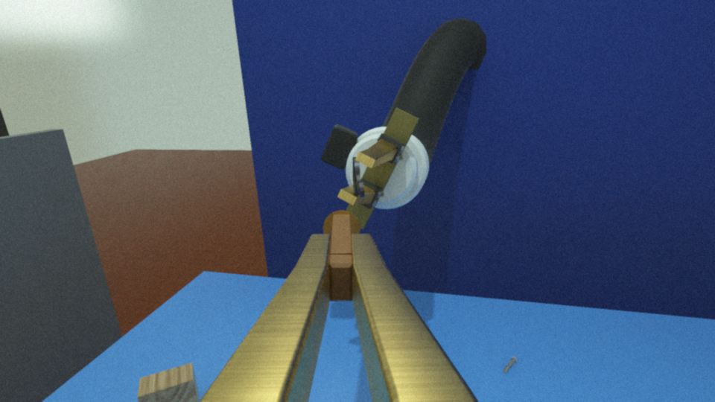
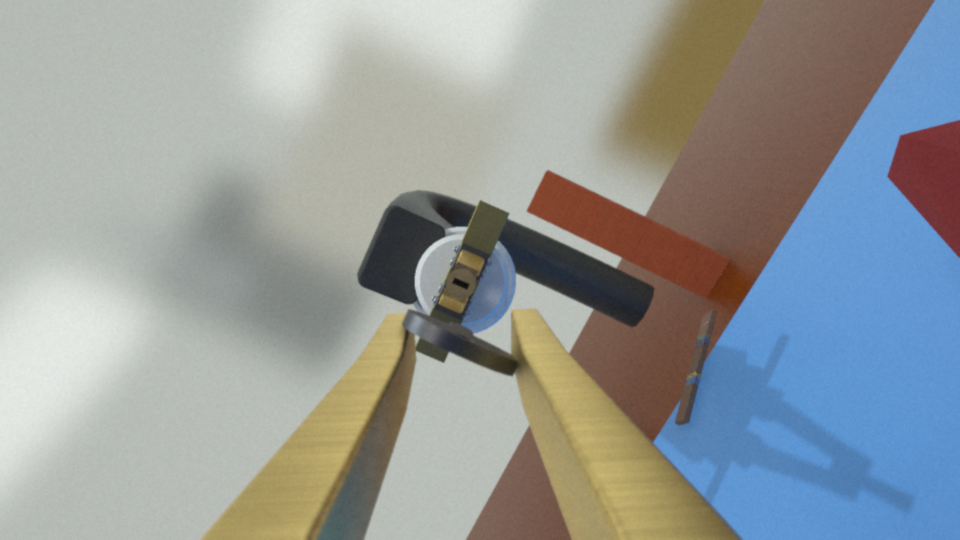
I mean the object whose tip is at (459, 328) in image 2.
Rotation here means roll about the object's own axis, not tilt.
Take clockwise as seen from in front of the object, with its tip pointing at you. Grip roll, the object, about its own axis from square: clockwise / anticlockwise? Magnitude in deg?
27 deg anticlockwise
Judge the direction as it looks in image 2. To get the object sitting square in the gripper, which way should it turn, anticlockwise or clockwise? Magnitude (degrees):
27 deg anticlockwise
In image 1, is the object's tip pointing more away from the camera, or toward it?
toward
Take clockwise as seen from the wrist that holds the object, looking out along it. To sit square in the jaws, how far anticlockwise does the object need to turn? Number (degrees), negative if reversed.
27
